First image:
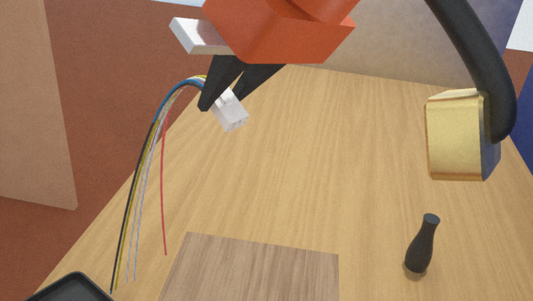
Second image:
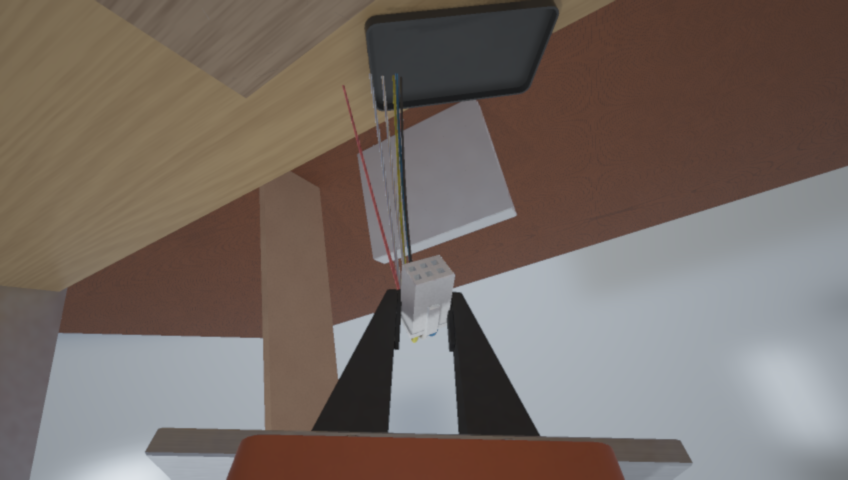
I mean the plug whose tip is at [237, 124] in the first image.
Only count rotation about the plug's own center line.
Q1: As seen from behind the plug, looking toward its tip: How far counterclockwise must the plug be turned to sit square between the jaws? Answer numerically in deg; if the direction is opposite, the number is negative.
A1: 26
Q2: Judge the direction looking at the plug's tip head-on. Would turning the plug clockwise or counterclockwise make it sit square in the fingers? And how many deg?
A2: 26° clockwise
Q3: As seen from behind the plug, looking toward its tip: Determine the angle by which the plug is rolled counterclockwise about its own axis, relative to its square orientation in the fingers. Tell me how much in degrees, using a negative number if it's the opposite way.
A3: -26
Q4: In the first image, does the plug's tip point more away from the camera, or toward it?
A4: toward
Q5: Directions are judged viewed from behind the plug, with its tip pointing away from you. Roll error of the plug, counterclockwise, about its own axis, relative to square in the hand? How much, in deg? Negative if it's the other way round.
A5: -26
